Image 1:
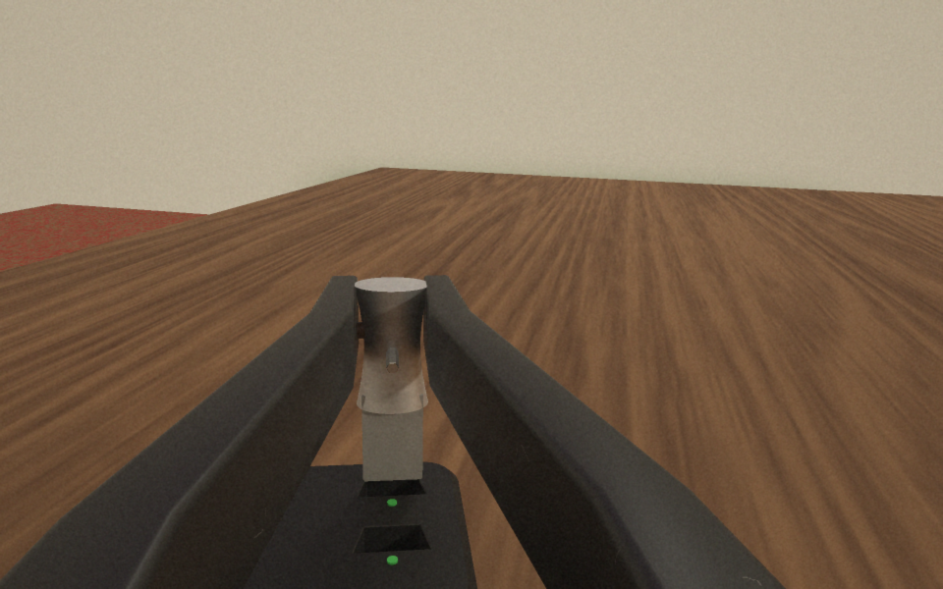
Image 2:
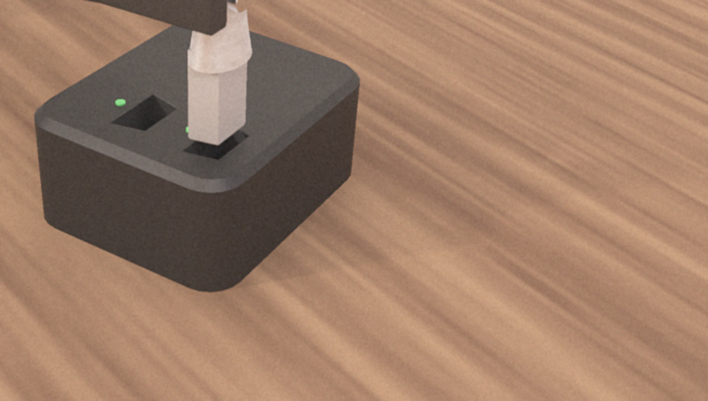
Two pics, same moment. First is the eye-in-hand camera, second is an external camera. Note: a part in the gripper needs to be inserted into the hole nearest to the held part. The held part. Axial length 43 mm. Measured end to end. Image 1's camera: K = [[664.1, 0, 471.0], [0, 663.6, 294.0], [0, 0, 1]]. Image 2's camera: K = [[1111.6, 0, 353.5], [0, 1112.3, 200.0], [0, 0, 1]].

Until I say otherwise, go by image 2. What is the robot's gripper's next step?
It's lined up and straight, so guide it straight in.
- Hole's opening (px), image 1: (391, 485)
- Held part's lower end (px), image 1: (392, 472)
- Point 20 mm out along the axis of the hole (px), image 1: (391, 402)
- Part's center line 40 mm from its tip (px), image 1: (392, 298)
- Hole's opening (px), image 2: (218, 141)
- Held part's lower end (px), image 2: (219, 130)
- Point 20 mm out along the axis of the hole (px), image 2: (219, 53)
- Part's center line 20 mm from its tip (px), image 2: (220, 41)
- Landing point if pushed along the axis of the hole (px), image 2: (219, 142)
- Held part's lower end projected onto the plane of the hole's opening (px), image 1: (393, 484)
